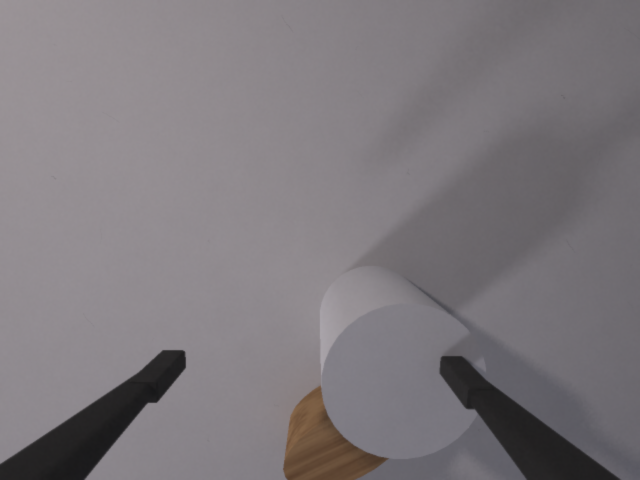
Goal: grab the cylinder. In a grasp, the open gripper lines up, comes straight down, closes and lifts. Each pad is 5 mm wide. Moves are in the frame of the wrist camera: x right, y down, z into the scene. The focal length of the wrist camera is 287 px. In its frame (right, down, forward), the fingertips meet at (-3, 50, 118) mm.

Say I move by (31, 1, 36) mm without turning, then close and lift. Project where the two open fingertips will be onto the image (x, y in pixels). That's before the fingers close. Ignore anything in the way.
(276, 332) and (469, 336)

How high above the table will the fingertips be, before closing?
41 mm

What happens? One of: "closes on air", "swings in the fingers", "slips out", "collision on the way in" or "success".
success

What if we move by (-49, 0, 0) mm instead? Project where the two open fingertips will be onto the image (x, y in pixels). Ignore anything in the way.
(66, 359) and (321, 364)

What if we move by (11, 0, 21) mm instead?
(228, 341) and (443, 345)

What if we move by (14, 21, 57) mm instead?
(253, 354) and (424, 358)

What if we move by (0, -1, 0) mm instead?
(186, 357) and (439, 363)

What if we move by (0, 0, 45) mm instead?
(223, 326) and (406, 330)

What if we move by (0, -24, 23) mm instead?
(207, 291) and (420, 296)

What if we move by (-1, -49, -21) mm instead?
(153, 239) and (460, 247)

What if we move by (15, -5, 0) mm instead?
(222, 346) and (475, 351)
